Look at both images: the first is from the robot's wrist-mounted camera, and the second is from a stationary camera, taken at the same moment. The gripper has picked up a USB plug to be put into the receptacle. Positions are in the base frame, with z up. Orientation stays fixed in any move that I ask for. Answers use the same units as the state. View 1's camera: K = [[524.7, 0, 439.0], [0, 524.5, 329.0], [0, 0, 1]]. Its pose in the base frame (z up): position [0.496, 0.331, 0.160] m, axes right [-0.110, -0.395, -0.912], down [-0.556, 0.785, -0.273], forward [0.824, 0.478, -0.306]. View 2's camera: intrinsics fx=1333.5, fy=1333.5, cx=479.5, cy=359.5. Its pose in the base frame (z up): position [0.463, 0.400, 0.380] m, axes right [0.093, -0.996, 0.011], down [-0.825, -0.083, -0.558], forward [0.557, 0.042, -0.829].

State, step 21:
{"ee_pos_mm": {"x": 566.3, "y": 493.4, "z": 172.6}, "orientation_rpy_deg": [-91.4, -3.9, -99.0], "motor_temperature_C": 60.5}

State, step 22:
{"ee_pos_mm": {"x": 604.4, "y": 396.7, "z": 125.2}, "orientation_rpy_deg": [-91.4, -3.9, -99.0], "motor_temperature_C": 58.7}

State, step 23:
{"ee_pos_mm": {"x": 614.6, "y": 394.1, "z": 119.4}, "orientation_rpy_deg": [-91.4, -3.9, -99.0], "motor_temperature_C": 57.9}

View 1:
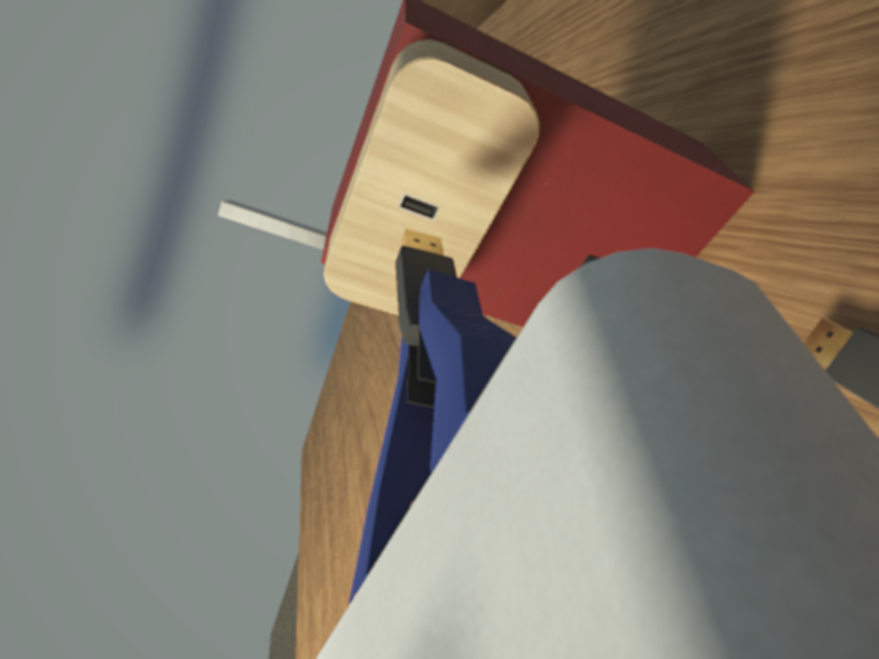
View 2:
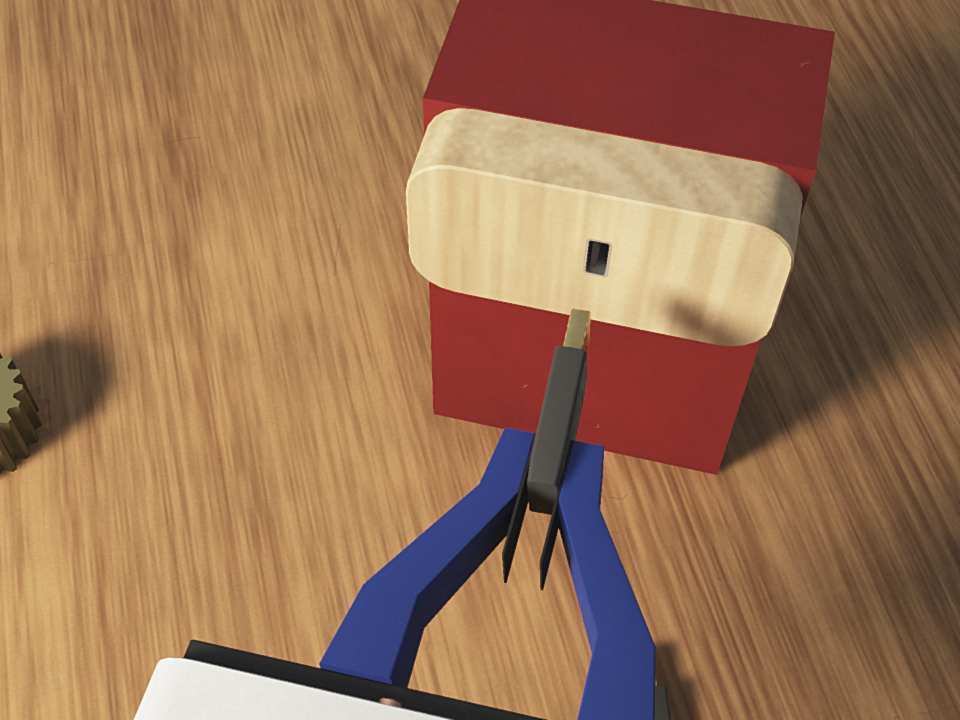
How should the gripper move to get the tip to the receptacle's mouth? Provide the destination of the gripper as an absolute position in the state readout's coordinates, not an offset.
{"x": 634.4, "y": 391.2, "z": 119.7}

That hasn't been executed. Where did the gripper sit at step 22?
{"x": 604.4, "y": 396.7, "z": 125.2}
